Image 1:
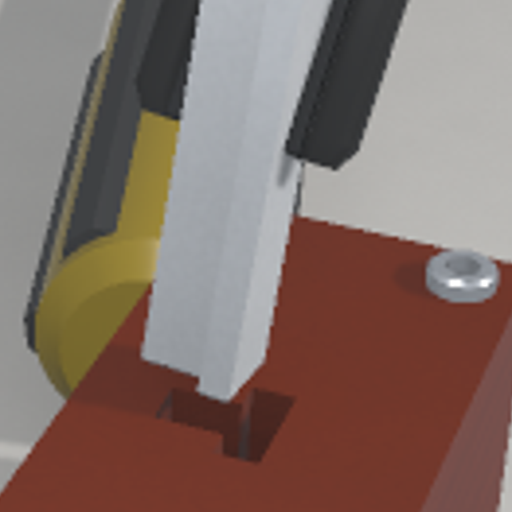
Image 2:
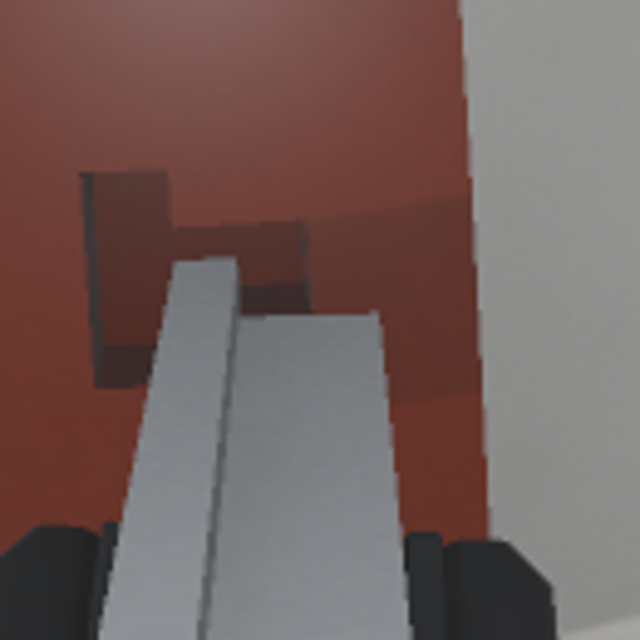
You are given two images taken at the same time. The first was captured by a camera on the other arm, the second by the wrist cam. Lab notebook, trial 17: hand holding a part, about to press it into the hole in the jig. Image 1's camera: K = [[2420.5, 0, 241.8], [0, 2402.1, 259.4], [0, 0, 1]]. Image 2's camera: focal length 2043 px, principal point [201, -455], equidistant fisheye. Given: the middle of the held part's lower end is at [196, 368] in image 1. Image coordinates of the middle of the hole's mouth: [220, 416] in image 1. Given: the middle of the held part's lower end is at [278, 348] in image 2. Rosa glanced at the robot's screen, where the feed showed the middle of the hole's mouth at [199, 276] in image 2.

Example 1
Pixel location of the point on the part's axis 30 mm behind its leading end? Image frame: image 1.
[255, 38]
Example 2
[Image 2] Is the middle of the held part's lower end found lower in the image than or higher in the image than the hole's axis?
lower
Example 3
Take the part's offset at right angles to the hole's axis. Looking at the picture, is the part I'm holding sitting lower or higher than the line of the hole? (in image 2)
lower
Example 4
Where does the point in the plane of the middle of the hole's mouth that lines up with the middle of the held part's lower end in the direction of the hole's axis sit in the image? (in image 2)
[277, 340]
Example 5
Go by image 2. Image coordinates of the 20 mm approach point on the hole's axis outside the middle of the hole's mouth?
[199, 371]
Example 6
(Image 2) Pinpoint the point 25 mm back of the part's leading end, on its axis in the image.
[268, 610]
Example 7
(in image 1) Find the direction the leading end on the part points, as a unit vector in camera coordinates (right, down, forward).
[-0.16, 0.90, 0.41]
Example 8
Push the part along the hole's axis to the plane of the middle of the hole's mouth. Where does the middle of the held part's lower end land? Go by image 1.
[195, 386]
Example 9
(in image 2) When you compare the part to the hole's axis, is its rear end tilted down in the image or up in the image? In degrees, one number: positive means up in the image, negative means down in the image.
-9
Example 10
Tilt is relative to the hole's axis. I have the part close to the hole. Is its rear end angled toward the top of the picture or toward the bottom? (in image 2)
Bottom
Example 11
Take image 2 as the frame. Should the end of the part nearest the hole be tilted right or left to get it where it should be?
left
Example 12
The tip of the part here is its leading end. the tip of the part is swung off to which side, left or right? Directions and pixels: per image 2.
right
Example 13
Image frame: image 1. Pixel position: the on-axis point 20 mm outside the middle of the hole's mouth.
[233, 211]
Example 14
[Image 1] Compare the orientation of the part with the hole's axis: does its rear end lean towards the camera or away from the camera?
away
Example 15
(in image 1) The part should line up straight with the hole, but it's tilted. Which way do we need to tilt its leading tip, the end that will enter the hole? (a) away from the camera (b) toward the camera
a
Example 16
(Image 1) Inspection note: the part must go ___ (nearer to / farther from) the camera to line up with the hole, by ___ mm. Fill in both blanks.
Nearer to, 4.1 mm
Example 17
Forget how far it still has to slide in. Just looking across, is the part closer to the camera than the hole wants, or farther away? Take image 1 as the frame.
farther away
